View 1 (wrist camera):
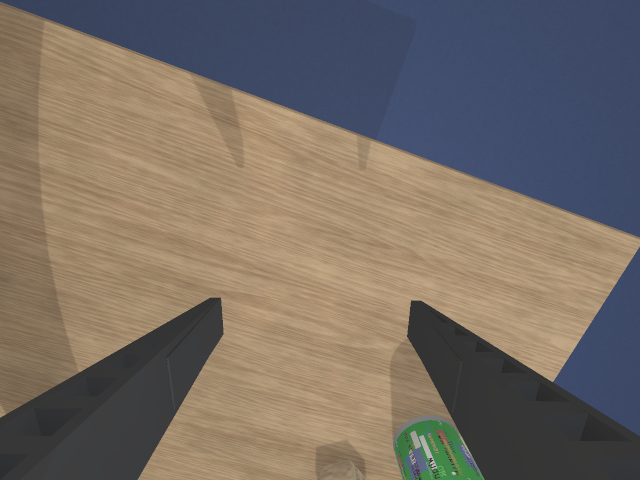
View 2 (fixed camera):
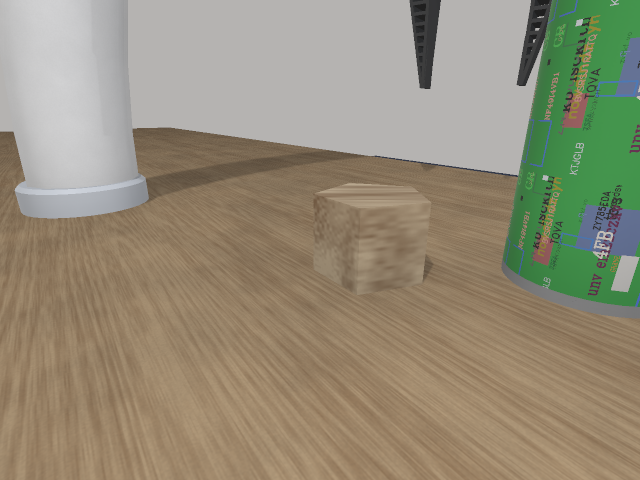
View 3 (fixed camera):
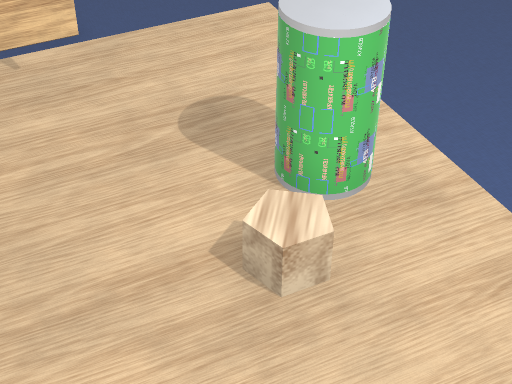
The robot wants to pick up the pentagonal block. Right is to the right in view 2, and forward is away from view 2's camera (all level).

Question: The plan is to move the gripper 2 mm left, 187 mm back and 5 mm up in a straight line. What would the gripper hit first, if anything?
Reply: Nothing
